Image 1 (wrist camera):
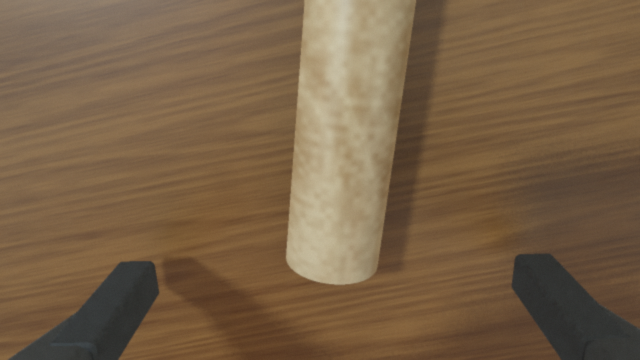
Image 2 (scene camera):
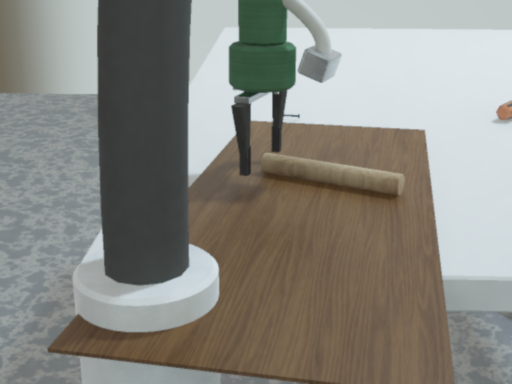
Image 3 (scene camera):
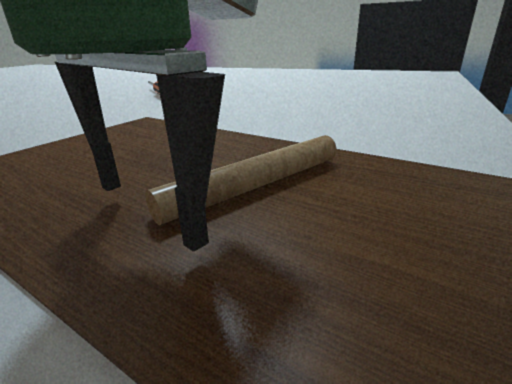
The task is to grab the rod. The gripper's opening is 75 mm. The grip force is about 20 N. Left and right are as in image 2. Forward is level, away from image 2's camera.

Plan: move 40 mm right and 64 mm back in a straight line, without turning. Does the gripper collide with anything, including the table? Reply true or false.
true
